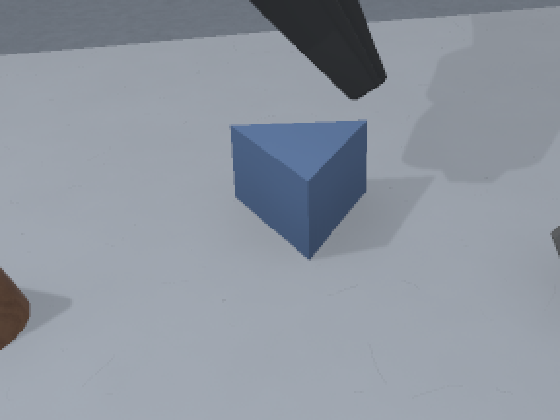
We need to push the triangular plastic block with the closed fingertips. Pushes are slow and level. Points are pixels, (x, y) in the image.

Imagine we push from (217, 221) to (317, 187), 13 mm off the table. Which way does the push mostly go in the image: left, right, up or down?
right

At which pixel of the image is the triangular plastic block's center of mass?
(302, 178)

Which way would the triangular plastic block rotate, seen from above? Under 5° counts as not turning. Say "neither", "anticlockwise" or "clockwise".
neither
